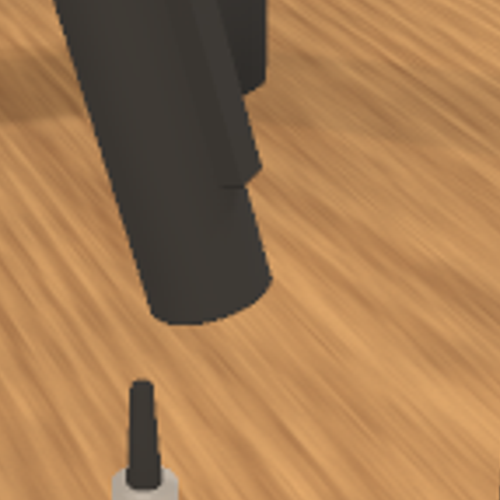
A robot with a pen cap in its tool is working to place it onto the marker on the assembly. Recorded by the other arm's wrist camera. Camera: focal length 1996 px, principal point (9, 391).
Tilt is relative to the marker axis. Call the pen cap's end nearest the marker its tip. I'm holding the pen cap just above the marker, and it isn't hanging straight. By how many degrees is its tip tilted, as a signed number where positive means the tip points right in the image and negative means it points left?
14°
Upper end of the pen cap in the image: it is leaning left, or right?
left
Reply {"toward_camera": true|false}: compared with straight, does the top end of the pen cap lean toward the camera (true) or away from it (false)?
{"toward_camera": false}
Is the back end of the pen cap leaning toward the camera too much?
No
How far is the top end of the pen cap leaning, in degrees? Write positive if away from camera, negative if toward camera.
+2°
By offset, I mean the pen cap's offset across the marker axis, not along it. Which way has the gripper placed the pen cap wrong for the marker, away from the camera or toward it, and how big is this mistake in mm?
Away from the camera, 8.6 mm.
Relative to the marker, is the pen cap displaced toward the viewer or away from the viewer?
Away from the viewer
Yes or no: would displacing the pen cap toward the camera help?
Yes
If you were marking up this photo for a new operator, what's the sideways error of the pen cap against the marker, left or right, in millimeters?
Right, 6.2 mm
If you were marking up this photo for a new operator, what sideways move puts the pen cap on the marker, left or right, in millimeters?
Left, 6.2 mm
